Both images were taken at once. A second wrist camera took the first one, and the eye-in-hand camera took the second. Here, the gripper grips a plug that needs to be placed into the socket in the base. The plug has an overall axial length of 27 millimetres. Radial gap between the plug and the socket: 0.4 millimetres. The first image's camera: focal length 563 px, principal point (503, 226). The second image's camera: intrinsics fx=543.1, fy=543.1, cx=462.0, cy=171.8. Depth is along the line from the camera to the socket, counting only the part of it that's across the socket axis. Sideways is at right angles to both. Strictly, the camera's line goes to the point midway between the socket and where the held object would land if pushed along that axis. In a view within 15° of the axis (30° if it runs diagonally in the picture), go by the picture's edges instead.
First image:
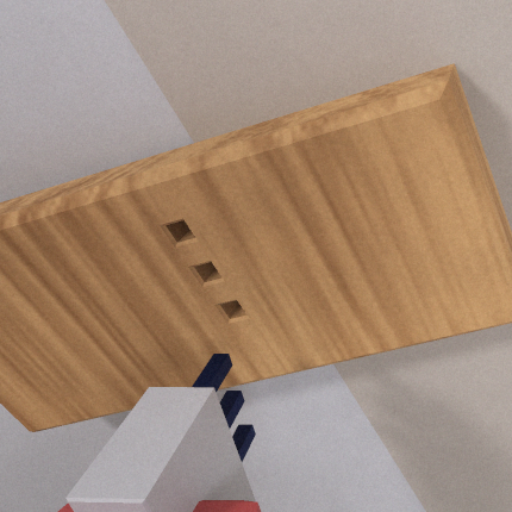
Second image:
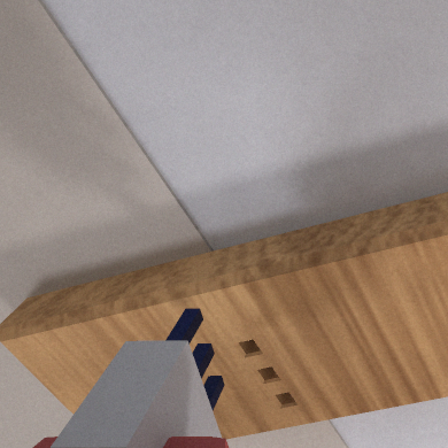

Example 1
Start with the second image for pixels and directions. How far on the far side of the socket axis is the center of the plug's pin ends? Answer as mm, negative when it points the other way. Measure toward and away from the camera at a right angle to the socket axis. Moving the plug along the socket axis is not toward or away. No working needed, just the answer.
-14
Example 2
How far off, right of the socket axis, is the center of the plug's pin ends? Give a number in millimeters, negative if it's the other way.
-12
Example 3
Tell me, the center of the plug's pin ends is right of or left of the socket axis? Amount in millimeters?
left, 12 mm
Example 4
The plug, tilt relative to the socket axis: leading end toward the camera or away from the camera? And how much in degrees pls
away, 1 degree
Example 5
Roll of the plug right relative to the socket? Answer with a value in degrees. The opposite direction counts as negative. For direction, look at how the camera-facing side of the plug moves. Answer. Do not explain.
16
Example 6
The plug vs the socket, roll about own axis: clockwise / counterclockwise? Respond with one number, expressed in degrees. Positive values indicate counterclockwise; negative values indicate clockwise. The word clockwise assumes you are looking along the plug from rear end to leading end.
-16
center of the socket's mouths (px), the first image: (206, 274)
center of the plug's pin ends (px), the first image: (235, 396)
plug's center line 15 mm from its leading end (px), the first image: (189, 477)
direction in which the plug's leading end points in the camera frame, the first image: [0.02, -0.50, 0.86]
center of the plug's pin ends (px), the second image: (206, 348)
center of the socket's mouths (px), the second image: (267, 375)
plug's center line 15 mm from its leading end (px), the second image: (164, 426)
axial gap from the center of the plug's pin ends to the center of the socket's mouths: 9 mm
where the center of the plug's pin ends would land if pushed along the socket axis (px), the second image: (226, 310)
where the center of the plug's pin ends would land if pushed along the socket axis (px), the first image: (257, 356)
